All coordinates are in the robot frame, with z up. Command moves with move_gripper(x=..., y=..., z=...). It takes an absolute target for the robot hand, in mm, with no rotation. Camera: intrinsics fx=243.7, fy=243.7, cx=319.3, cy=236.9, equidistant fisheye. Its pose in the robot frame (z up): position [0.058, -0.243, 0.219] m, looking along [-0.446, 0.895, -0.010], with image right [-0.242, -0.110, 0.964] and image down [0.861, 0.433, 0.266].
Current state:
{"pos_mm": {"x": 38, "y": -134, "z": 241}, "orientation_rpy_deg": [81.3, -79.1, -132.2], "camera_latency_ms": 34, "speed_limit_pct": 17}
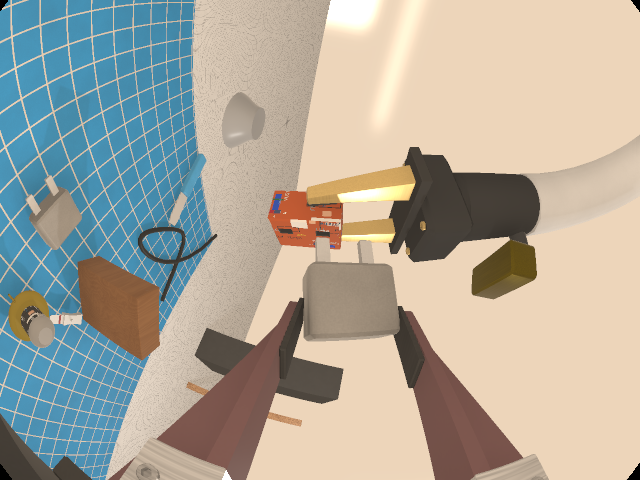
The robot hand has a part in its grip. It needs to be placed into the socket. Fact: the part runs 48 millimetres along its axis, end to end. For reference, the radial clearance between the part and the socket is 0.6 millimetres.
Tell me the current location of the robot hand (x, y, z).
{"x": 38, "y": -134, "z": 241}
